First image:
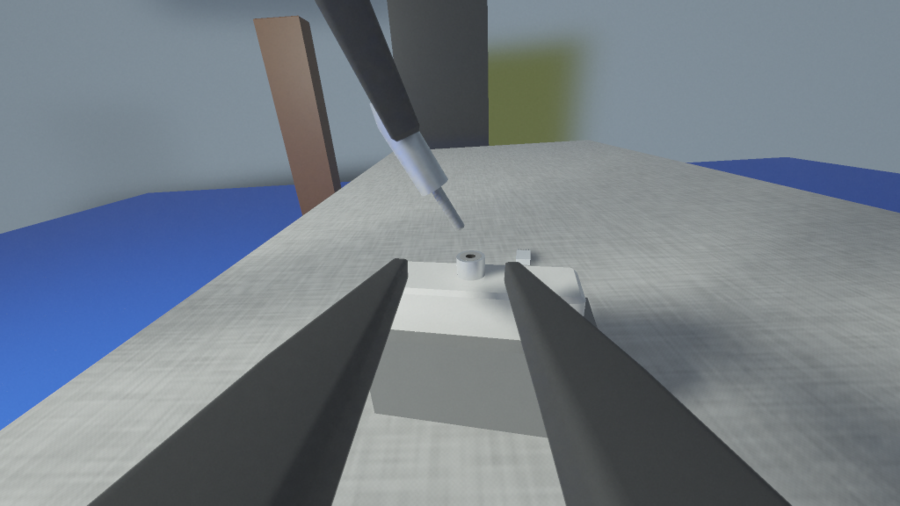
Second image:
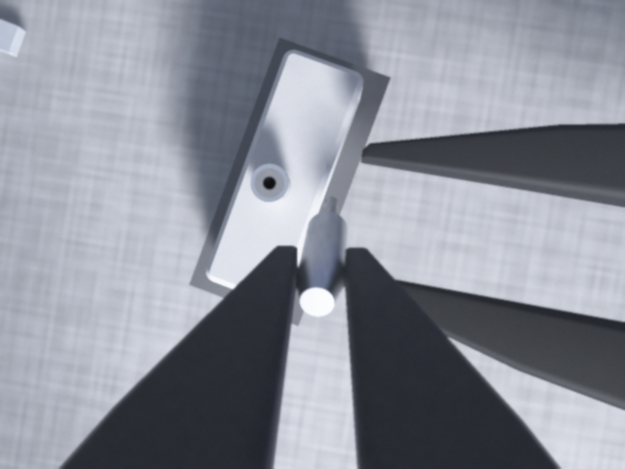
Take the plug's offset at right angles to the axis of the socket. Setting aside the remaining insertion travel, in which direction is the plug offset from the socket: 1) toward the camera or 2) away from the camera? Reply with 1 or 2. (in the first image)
1
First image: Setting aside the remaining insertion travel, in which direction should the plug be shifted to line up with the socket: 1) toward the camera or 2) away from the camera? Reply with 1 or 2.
2
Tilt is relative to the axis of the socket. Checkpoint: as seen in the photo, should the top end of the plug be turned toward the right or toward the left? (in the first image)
right
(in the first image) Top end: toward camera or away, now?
toward
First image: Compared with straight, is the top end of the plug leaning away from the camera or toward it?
Toward
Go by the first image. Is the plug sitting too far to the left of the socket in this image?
Yes
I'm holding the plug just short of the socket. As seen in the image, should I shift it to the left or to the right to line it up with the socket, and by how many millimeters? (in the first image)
To the right, 4 mm
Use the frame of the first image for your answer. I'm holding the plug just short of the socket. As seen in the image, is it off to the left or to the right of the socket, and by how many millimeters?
To the left, 4 mm
